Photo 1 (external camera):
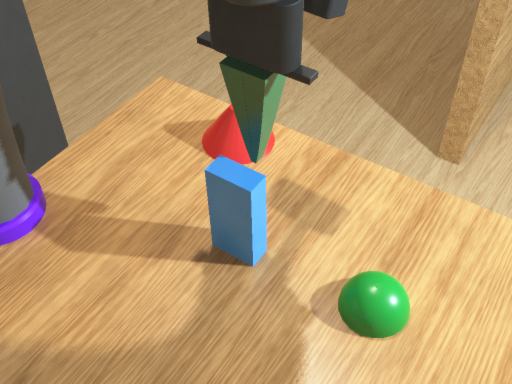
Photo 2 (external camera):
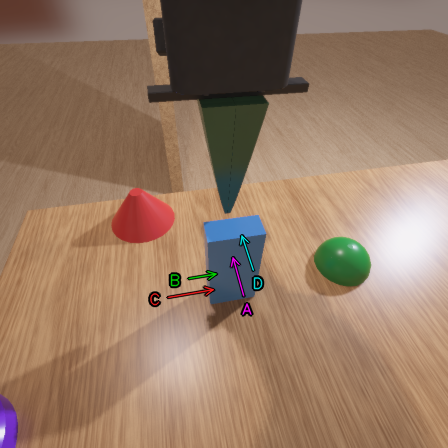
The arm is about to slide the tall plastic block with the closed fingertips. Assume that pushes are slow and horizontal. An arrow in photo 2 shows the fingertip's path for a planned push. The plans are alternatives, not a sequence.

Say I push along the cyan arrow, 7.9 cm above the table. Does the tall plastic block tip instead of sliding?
Yes.

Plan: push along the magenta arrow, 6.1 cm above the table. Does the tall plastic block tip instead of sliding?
Yes.

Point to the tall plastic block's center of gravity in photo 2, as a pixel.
(232, 264)
